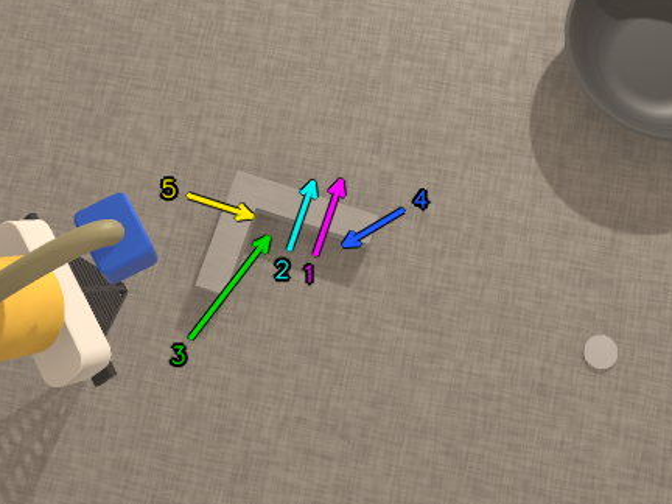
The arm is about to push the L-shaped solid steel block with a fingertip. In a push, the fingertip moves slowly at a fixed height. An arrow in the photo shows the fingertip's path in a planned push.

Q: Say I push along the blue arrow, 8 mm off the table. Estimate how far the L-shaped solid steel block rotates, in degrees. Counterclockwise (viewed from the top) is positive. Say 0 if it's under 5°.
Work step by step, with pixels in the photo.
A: The push goes from (402, 210) to (344, 244).
In the photo, it goes mostly left.
The center of mass is at (274, 224).
The push's line passes below the center of mass.
Pushing left, below the center of mass, turns it clockwise.
Answer: -15
